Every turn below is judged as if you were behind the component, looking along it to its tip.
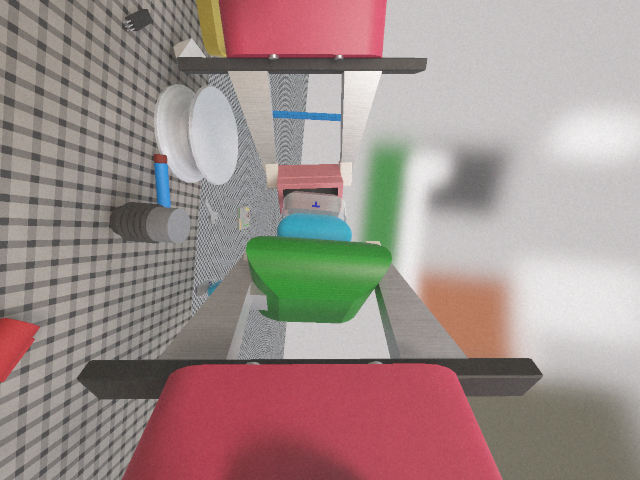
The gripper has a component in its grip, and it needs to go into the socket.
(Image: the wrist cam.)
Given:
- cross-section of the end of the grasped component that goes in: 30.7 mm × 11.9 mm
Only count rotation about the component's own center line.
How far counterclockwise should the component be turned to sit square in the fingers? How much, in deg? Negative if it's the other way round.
6
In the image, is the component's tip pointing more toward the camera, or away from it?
Away
